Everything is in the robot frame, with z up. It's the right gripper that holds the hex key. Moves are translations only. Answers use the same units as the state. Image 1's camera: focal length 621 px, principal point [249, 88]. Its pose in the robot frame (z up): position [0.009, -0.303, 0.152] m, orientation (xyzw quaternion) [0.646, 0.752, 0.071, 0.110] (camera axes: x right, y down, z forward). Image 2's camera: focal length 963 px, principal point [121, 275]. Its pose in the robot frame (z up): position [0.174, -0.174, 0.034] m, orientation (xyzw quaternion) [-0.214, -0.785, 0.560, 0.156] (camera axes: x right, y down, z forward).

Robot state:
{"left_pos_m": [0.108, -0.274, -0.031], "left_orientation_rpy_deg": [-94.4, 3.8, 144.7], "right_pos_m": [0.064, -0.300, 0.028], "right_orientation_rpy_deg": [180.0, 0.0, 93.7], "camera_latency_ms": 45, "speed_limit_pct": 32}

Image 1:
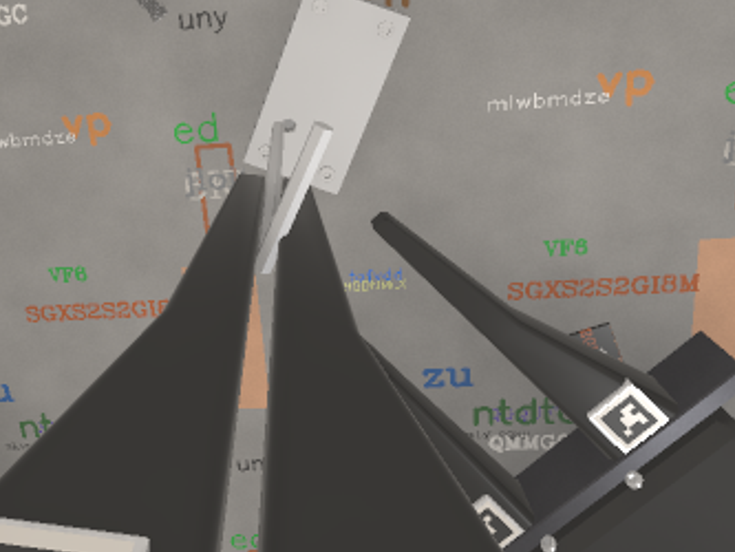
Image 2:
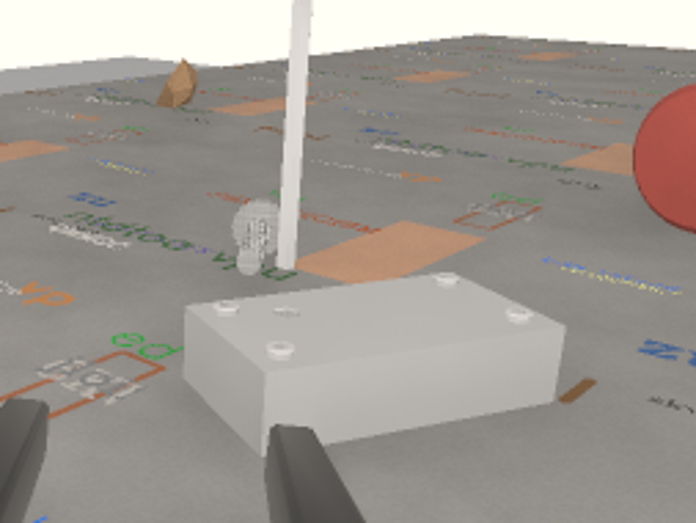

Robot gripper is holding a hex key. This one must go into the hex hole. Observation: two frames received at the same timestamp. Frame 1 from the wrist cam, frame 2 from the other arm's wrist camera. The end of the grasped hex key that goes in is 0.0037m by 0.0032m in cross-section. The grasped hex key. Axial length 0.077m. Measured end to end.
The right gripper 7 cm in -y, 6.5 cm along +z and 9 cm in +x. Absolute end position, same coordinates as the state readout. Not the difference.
[0.154, -0.370, 0.093]
